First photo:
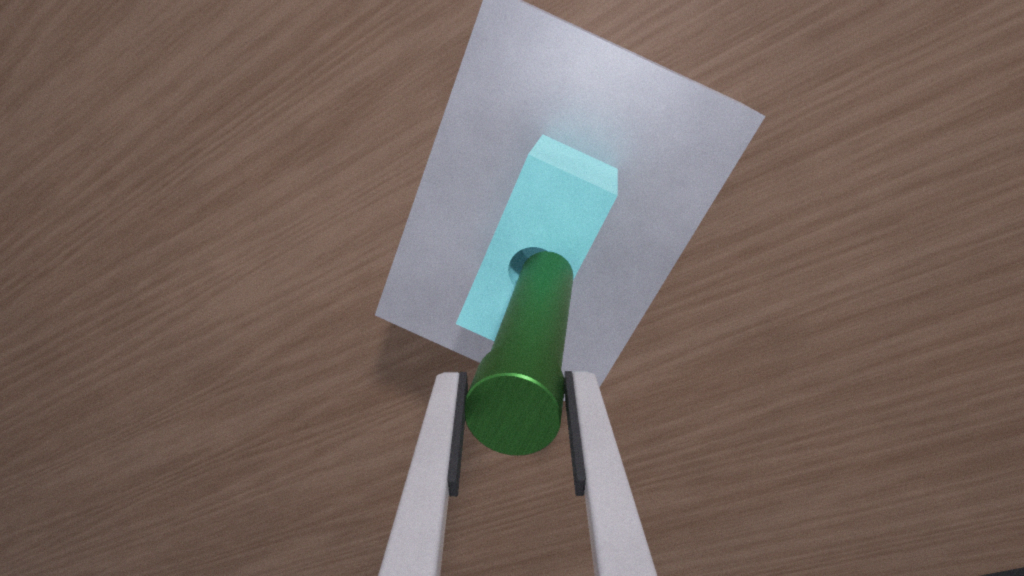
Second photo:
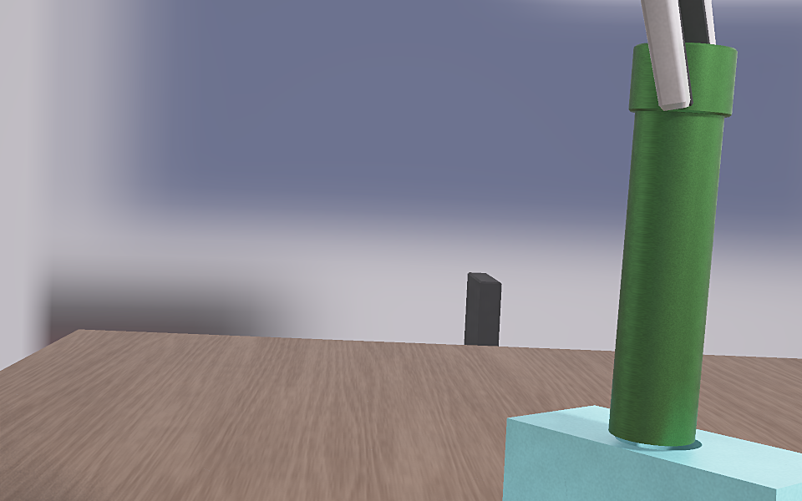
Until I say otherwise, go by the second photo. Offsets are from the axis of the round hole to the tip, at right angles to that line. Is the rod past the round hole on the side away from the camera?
No
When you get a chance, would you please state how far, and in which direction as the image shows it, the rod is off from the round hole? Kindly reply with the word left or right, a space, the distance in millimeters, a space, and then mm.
left 1.8 mm
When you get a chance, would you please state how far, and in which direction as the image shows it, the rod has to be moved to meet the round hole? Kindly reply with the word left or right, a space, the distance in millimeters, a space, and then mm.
right 1.8 mm
